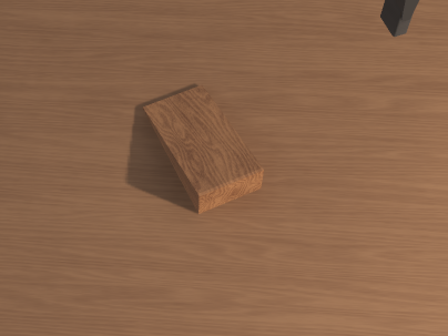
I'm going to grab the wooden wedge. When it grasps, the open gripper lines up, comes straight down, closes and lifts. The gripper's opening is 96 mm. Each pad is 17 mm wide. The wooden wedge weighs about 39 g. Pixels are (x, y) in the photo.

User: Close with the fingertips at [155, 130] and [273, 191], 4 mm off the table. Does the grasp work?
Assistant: No
